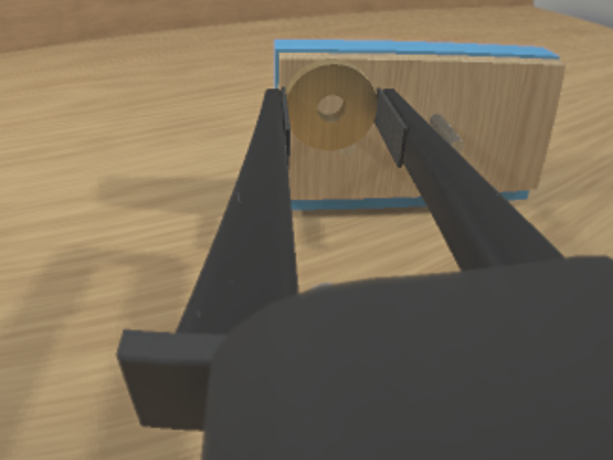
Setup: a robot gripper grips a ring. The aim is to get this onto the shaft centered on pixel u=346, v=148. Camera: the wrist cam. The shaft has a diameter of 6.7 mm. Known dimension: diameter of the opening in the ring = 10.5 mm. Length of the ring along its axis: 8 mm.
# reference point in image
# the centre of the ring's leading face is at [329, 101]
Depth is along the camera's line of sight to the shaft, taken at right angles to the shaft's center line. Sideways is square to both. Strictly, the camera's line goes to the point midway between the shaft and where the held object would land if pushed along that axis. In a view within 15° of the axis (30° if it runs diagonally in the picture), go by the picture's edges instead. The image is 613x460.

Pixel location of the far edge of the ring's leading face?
[342, 138]

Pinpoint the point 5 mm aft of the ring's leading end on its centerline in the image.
[330, 106]

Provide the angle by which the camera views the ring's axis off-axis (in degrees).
22°

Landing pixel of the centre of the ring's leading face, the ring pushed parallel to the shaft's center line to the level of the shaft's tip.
[326, 95]

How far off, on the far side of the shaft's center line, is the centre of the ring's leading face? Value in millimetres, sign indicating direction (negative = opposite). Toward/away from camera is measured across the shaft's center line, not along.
-25.2

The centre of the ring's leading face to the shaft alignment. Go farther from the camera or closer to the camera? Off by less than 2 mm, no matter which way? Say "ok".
farther

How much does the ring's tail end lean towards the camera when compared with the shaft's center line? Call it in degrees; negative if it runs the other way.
0
